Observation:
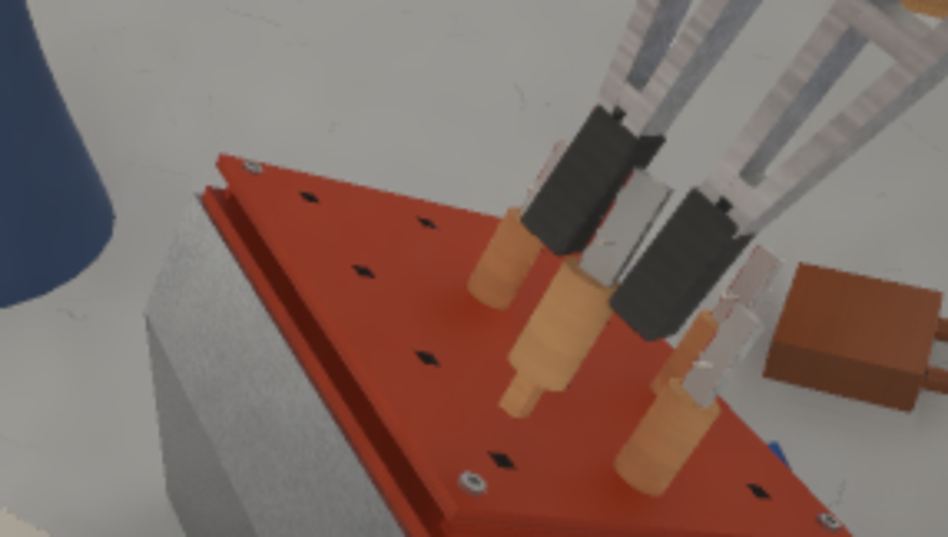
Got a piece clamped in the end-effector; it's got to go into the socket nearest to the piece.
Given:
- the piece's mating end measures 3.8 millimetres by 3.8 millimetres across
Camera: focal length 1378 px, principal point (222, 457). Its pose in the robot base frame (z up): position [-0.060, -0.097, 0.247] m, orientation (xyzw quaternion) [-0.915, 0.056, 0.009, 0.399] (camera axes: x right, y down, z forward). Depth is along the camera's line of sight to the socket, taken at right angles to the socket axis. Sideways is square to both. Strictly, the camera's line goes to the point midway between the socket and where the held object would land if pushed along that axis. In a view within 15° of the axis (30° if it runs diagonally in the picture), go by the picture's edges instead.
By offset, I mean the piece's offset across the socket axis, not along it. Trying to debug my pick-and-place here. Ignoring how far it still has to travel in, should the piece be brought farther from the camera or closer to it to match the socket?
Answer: Farther
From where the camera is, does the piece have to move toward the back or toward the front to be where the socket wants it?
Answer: back
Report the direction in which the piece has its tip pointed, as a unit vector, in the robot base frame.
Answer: [-0.44, -0.10, -0.89]
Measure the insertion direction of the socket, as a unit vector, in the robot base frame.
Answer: [-0.44, -0.10, -0.89]
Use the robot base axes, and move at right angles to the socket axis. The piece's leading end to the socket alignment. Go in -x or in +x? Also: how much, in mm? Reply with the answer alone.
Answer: +x, 3.4 mm
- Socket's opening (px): (502, 460)
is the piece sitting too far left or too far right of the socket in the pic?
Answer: too far left
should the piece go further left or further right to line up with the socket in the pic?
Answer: further right
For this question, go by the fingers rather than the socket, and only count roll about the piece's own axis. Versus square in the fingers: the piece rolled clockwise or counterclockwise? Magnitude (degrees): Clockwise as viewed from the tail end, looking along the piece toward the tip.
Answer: Unclear from this view: probably between 36° clockwise and 29° counterclockwise. A closer look or another angle would help.
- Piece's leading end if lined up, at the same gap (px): (531, 413)
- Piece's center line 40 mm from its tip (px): (644, 194)
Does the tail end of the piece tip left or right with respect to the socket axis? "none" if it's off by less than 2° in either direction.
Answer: none
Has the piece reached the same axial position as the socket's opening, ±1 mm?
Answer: No
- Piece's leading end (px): (513, 410)
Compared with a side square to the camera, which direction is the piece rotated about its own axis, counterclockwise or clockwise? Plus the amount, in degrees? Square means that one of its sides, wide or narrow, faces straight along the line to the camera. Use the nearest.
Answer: Unclear from this view: probably between 36° clockwise and 28° counterclockwise. A closer look or another angle would help.
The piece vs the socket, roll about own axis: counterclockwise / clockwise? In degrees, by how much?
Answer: Unclear from this view: probably between 13° clockwise and 51° counterclockwise. I'd look again from closer, or from another side.
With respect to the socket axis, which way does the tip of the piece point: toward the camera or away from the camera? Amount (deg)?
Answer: 0°
